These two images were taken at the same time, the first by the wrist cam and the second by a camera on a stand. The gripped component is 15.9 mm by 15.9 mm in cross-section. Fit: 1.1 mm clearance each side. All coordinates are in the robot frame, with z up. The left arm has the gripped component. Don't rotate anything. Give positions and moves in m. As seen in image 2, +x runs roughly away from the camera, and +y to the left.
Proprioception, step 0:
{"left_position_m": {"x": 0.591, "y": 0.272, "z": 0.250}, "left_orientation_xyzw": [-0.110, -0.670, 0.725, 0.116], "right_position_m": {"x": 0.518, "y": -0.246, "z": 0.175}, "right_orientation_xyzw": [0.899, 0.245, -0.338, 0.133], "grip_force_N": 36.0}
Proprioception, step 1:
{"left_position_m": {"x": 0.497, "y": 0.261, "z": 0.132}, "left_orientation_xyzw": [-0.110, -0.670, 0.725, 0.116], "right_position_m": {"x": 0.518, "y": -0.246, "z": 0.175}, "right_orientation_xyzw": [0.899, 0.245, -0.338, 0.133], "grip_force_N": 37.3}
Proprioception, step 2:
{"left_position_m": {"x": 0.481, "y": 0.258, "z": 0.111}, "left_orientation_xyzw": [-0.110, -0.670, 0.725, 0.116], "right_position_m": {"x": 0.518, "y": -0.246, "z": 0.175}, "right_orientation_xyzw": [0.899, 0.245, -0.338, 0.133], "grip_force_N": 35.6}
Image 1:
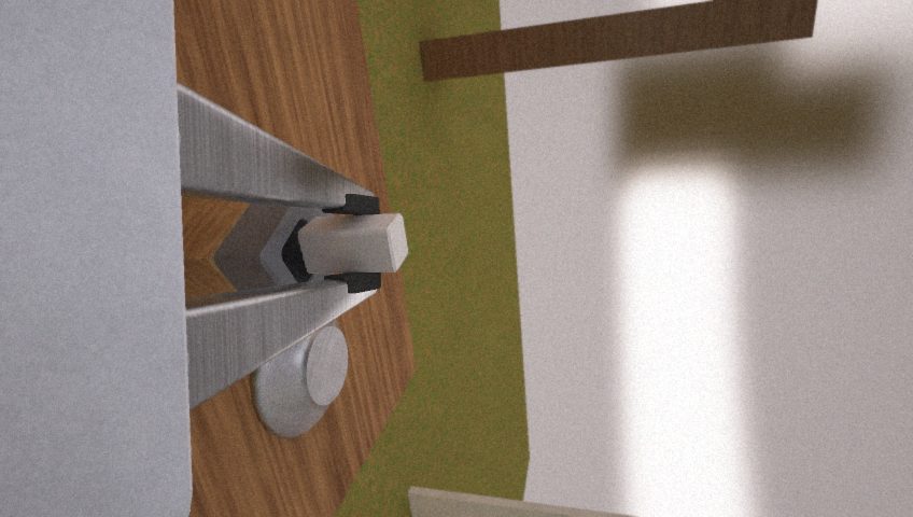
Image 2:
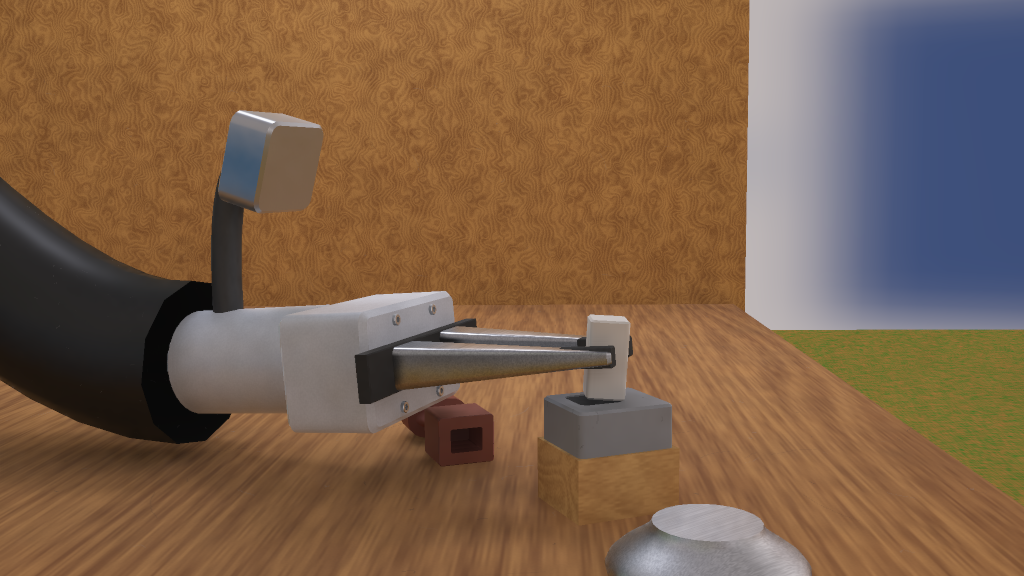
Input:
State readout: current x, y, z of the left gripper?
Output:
{"x": 0.481, "y": 0.258, "z": 0.111}
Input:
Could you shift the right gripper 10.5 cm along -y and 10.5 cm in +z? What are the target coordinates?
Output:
{"x": 0.518, "y": -0.351, "z": 0.280}
